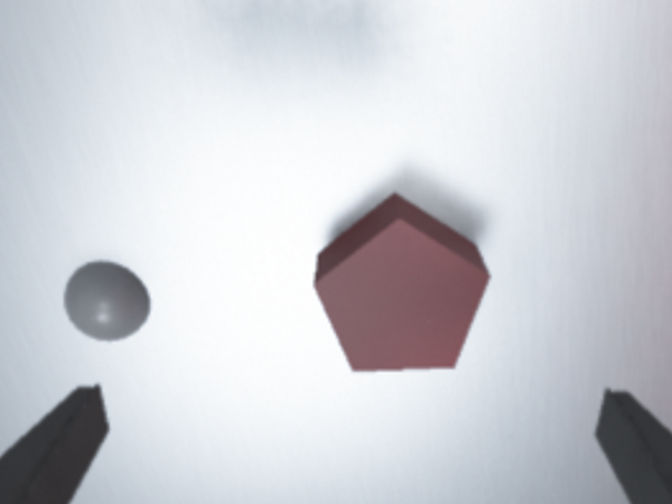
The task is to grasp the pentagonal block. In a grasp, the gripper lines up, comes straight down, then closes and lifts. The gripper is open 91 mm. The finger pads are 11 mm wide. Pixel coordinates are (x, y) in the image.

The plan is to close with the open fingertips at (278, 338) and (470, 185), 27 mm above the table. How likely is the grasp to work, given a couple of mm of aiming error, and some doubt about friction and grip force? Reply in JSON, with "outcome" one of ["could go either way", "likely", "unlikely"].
{"outcome": "likely"}
